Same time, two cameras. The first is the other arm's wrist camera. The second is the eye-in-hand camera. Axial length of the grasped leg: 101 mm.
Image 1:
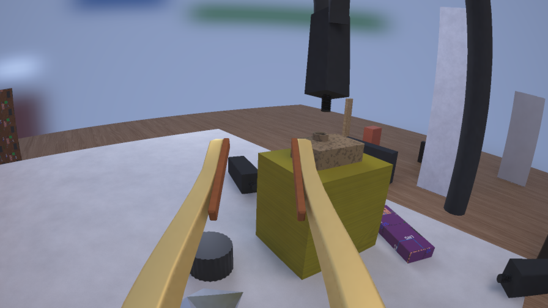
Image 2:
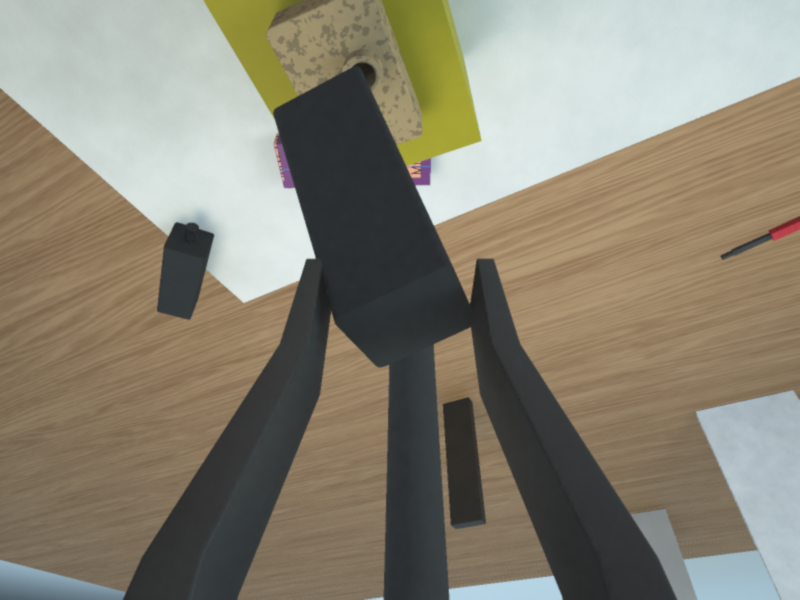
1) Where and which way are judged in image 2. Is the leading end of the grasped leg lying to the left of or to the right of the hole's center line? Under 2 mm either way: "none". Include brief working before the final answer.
Tip at [326, 101], hole at [362, 77]
Gap along the axis ≈ 24.6 mm
Pushed straight in, it lands at [332, 72]
Its miss has a component of 30.5 px left
Scale that way ≈ 2.56 px/mm
Offset = 30.5 / 2.56 = 11.9 mm
Answer: Left
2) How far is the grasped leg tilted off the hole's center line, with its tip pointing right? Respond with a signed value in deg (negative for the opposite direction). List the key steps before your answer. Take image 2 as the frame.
Tip at [326, 101]
50 mm back along its center line: [360, 189]
If it were straight, that would be at [309, 180]
The difference has a component of 51.9 px right
At about 3.39 px/mm, that's 51.9 / 3.39 = 15.3 mm
Its rear end leans asin(15.3 / 50) = 18° that way, so its tip points left
Answer: -18
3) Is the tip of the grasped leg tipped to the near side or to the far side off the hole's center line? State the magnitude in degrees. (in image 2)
Near side, 1°
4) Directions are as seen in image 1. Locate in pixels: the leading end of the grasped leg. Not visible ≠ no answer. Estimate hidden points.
[325, 111]
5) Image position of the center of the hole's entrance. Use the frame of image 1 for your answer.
[320, 133]
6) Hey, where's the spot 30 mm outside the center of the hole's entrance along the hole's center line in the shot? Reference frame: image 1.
[323, 103]
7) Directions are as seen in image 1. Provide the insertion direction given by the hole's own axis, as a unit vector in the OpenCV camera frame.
[-0.05, 0.95, 0.31]
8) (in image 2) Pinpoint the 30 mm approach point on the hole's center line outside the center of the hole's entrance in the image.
[358, 113]
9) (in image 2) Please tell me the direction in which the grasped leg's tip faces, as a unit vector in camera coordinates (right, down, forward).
[-0.29, -0.77, 0.57]
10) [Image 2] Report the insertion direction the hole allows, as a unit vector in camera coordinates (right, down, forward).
[0.00, -0.74, 0.68]
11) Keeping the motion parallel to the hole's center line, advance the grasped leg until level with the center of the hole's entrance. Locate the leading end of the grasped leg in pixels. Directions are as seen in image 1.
[323, 136]
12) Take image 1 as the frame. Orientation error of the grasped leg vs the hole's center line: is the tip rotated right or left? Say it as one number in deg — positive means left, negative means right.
-1
